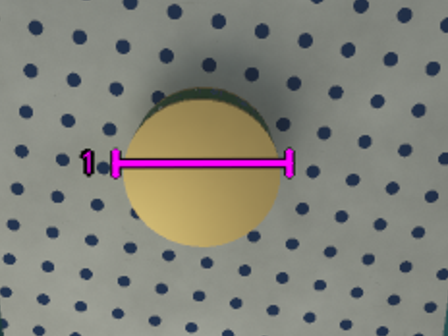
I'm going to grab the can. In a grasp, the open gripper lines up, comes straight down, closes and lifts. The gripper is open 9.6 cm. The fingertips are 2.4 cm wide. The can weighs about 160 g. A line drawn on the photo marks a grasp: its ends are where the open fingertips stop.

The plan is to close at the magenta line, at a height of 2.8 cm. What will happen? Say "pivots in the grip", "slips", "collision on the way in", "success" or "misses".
success
